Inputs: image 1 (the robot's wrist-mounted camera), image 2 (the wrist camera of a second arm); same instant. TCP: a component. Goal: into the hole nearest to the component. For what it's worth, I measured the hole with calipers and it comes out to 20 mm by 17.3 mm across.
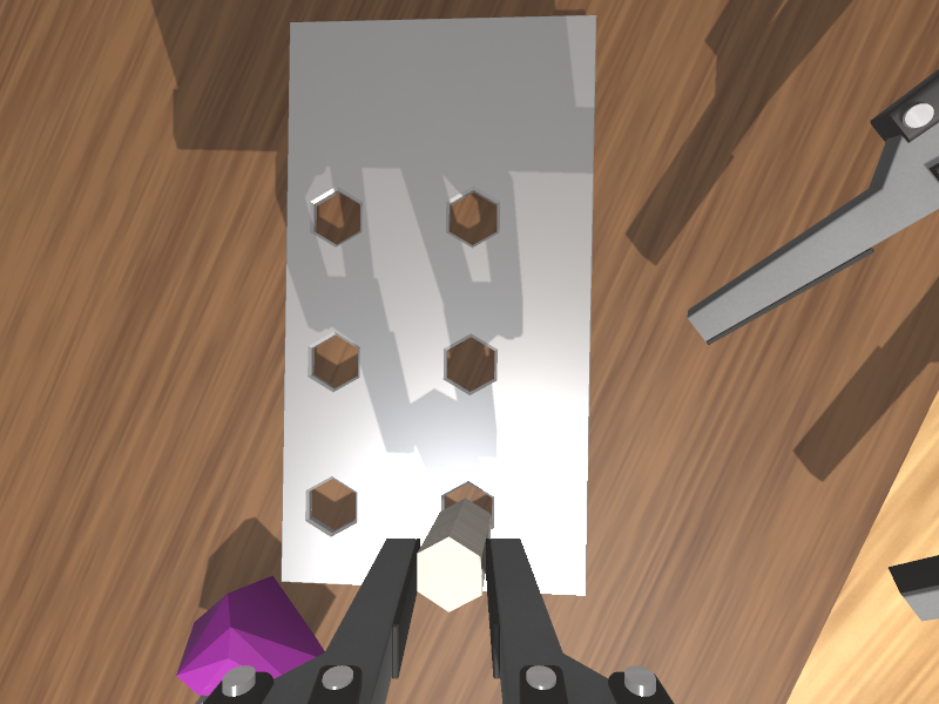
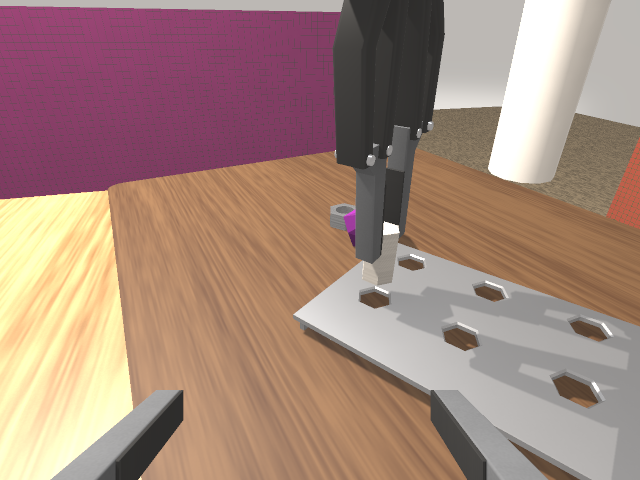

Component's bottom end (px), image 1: (465, 527)
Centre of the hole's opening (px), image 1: (467, 511)
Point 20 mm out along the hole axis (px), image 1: (464, 533)
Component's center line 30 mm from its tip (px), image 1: (449, 571)
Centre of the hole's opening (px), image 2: (374, 296)
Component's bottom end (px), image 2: (376, 276)
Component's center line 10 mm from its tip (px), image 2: (378, 261)
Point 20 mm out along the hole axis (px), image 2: (377, 269)
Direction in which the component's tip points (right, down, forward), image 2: [-0.05, 0.90, 0.44]
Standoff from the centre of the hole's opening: 0.0150 m
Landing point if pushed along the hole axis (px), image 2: (374, 297)
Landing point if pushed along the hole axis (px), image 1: (468, 511)
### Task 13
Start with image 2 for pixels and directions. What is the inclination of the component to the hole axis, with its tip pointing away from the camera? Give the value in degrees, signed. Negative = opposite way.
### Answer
-4
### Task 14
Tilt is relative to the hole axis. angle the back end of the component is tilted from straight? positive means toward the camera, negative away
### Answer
-4°
